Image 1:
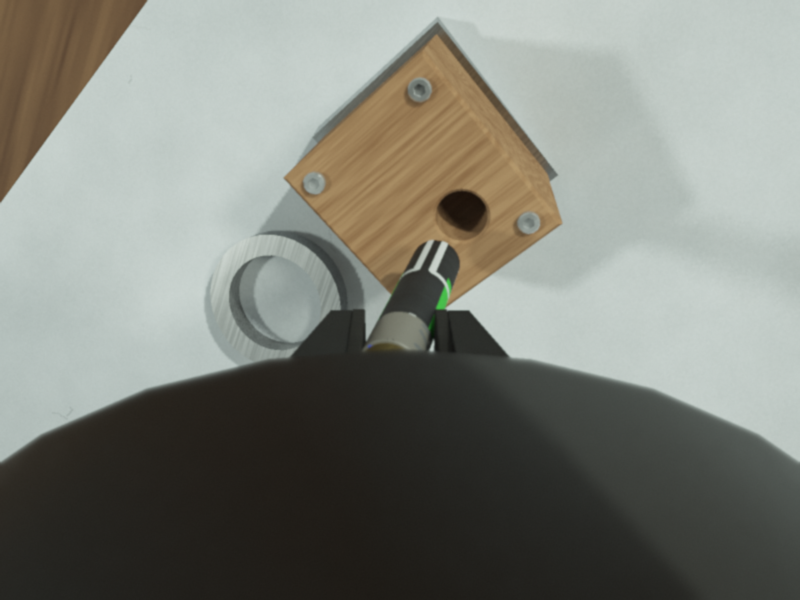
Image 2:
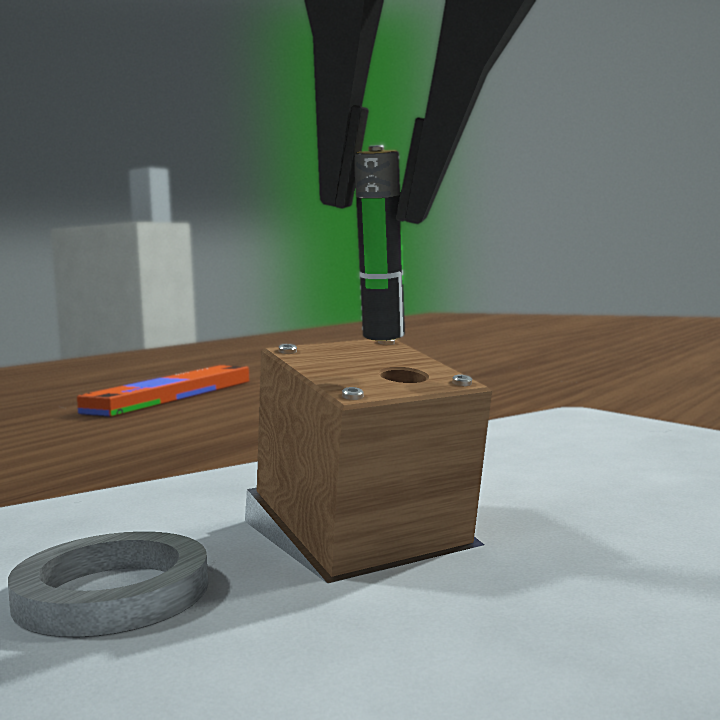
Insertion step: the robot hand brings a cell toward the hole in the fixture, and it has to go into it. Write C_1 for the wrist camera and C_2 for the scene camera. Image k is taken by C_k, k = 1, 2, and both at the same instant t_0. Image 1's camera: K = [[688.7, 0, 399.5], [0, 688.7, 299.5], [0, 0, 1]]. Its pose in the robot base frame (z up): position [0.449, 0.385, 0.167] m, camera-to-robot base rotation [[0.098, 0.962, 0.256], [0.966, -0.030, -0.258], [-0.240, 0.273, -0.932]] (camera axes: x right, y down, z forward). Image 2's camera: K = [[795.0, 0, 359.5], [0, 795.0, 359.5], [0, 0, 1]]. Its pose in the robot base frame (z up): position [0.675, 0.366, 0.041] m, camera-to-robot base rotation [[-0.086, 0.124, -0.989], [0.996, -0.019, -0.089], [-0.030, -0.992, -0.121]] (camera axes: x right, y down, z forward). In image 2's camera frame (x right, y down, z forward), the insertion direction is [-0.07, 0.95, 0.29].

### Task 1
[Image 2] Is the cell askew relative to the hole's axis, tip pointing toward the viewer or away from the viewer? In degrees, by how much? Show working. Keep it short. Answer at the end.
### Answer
Tip at (383, 335)
30 mm back along its center line: (378, 212)
If it were straight, that would be at (393, 212)
The difference has a component of 0.1 px toward the viewer
At about 0.5 px/mm, that's 0.1 / 0.5 = 0.2 mm
Its tail end leans asin(0.2 / 30) = 0° that way
Answer: 0°

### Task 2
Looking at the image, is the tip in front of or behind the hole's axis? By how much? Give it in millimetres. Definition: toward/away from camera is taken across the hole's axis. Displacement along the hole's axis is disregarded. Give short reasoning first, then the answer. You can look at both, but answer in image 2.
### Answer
Image 2: tip at (383, 335), hole at (403, 374)
Image 1: tip at (436, 262), hole at (461, 216)
Let g be the gap along the axis, d the offset away from image 2's camera, and s the offset to the right in image 2
s ≈ -5.8 mm
In image 2 it looks 9.2 mm out along the axis: 0.95 g + 0.31 d = 9.2
In image 1 it looks 10.2 mm out along the axis: 0.31 g - 0.93 d - 0.2 s = 10.2
Solving: g = 11.6 mm, d = -5.9 mm
Answer: In front, 5.9 mm

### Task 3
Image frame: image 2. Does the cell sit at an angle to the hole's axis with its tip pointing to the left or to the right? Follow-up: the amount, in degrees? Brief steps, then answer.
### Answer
Tip at (383, 335)
30 mm back along its center line: (378, 212)
If it were straight, that would be at (393, 212)
The difference has a component of 14.6 px to the left
At about 4.25 px/mm, that's 14.6 / 4.25 = 3.4 mm
Its tail end leans asin(3.4 / 30) = 7° that way, so its tip points to the right
Answer: Right, 7°

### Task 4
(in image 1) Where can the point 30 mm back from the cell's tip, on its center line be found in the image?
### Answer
(406, 327)

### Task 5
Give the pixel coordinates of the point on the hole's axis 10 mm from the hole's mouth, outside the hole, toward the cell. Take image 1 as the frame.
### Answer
(459, 231)

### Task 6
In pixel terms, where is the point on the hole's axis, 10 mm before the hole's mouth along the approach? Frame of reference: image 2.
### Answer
(406, 337)

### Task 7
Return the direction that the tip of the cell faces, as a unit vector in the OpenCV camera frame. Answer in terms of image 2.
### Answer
[0.05, 0.95, 0.29]

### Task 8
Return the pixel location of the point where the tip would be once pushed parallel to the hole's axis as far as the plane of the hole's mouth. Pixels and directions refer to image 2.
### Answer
(380, 379)

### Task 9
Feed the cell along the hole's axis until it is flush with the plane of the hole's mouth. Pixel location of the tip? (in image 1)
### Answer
(439, 243)

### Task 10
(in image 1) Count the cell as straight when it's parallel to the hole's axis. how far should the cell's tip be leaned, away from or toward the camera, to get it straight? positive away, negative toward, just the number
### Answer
+2°

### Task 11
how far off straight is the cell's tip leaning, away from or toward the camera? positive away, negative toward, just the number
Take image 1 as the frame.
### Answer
-2°
